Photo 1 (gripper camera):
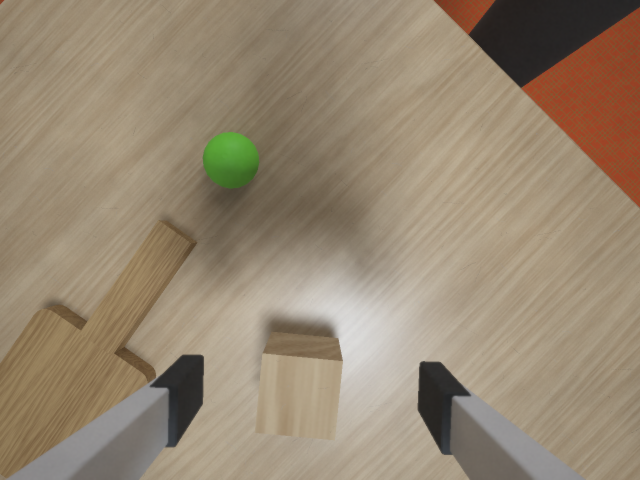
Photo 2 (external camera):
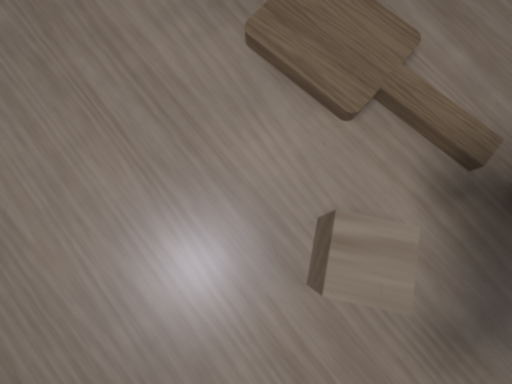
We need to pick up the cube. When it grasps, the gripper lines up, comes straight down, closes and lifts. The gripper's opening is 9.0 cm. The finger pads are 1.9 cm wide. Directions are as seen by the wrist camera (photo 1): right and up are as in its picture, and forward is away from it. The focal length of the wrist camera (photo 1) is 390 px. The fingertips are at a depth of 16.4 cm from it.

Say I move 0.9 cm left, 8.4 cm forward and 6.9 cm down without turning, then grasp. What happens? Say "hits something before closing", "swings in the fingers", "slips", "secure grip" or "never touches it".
never touches it

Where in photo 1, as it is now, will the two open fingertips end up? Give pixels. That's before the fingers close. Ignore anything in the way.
(228, 441) and (370, 445)

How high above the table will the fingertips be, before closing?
2.5 cm
